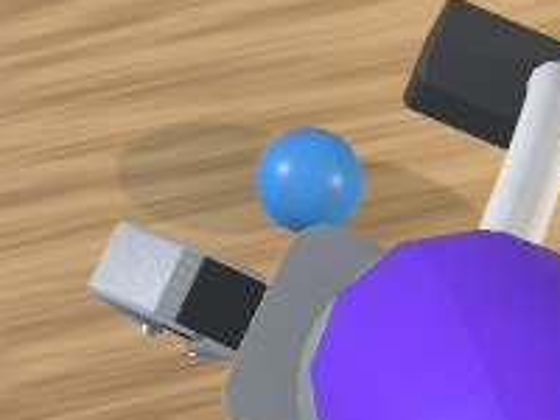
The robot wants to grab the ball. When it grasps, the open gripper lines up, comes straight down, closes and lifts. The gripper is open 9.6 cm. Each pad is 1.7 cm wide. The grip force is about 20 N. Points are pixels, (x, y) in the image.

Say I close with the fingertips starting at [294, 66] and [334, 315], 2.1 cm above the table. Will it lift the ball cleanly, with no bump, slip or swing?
Yes.
